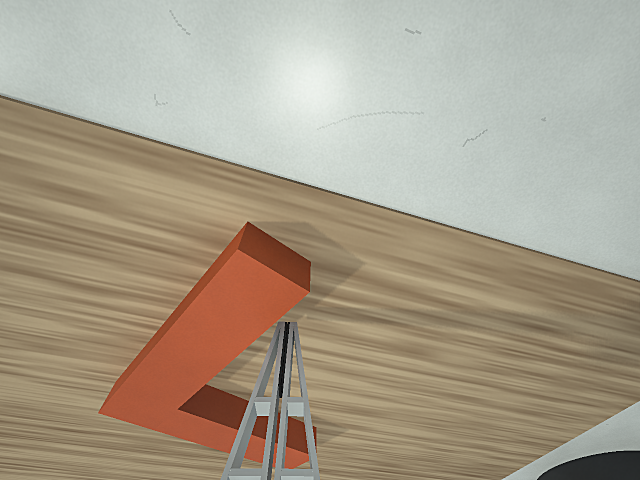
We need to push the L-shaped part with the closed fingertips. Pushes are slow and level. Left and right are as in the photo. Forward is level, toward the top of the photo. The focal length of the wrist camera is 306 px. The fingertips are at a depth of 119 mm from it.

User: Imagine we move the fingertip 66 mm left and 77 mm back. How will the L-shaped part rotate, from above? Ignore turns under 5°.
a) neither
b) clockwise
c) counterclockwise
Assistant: a

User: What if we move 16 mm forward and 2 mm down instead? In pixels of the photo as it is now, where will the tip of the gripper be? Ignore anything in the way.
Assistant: (285, 295)

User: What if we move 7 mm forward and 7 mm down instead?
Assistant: (288, 301)
